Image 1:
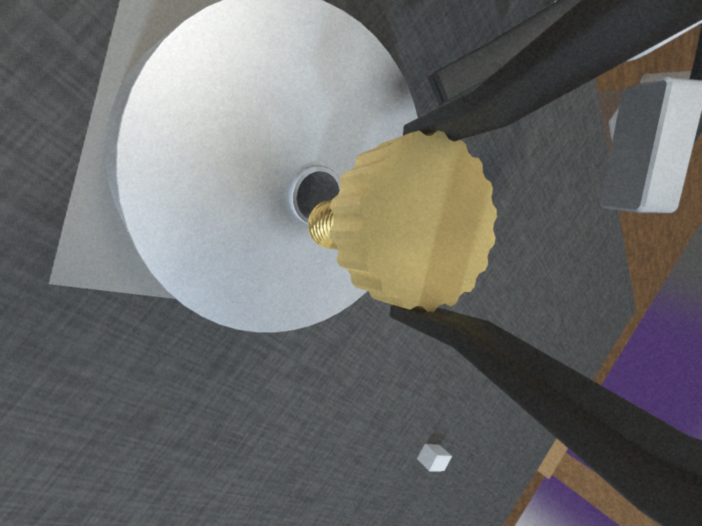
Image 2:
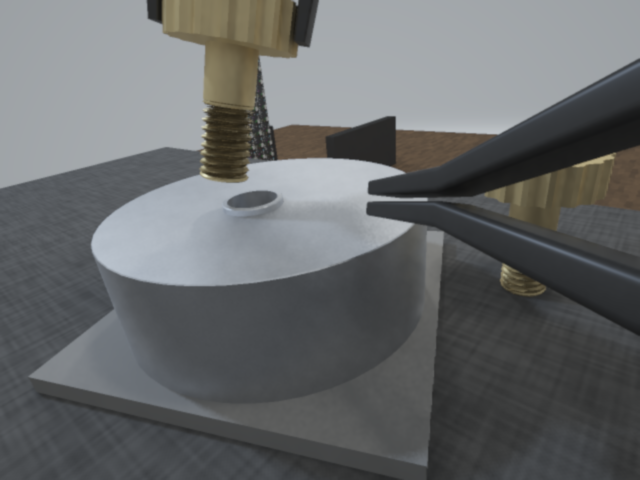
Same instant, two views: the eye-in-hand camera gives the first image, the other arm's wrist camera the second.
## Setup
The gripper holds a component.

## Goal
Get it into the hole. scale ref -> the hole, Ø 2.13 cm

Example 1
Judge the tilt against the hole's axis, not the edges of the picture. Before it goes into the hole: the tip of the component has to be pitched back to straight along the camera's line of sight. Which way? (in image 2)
Away from the lens
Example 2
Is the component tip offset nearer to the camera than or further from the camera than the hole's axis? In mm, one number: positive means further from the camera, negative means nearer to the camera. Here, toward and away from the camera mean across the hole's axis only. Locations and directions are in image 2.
2.9
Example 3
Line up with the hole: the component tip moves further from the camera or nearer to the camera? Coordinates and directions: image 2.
nearer
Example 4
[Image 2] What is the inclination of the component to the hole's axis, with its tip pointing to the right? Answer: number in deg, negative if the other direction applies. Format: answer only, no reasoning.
-15
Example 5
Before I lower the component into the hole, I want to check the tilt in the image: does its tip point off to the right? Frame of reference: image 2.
No
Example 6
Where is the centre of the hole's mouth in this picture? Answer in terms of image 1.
[319, 196]
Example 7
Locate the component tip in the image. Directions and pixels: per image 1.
[328, 224]
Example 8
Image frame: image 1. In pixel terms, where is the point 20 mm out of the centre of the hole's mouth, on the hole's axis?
[345, 205]
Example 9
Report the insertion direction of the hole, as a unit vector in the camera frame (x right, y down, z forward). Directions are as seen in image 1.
[-0.57, -0.31, 0.76]
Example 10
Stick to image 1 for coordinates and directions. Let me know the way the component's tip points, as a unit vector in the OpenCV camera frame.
[-0.49, -0.08, 0.87]
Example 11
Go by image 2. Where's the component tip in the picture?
[224, 177]
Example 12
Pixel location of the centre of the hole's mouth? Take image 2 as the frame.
[252, 198]
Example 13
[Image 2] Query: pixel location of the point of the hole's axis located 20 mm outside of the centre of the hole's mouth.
[243, 151]
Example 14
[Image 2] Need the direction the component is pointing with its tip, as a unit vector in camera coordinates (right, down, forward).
[-0.15, 0.93, 0.34]
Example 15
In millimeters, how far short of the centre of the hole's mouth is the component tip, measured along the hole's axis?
10.1 mm
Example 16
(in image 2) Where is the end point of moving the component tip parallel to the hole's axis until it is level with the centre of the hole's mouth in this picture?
[229, 200]
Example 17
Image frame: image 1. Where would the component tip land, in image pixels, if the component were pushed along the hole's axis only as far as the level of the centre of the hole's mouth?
[316, 219]
